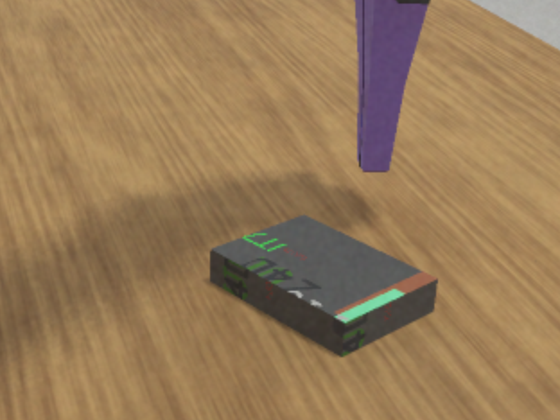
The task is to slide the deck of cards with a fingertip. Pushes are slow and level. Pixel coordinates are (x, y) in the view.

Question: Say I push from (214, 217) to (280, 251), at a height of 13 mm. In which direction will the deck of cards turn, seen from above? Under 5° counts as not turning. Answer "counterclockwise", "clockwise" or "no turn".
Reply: no turn
